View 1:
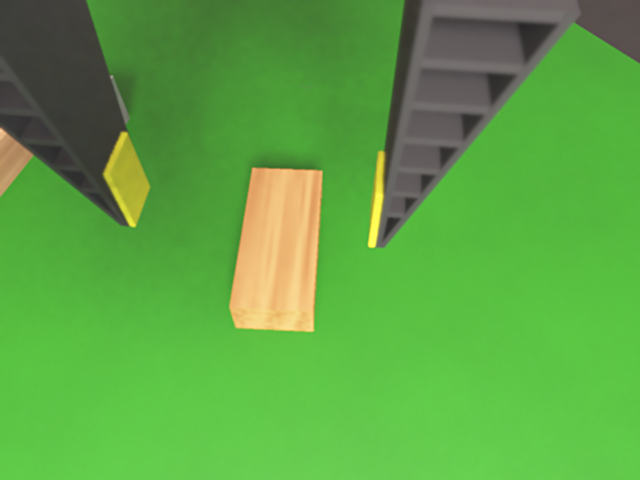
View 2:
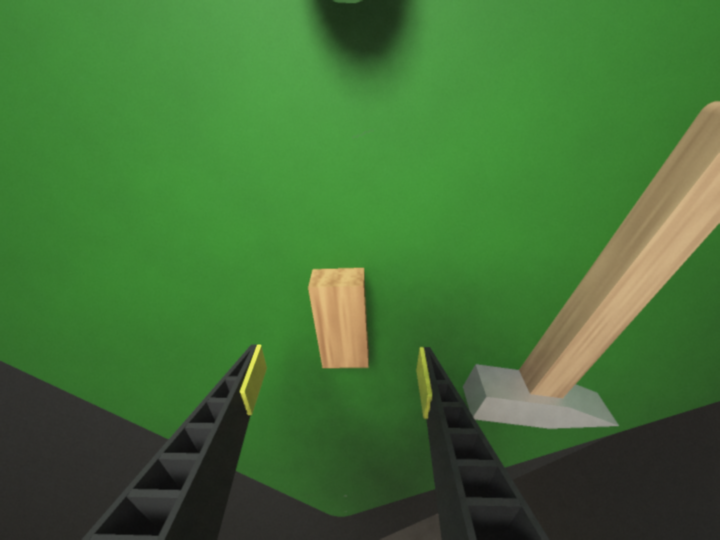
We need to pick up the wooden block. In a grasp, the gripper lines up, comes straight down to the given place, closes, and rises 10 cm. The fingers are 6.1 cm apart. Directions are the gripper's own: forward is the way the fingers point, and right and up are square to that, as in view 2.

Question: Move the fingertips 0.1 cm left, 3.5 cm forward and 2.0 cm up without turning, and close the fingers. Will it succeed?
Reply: No.

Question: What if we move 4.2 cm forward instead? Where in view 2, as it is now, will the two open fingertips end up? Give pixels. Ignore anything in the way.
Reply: [286, 290] and [407, 292]

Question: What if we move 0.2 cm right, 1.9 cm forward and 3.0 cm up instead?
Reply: [270, 266] and [425, 268]
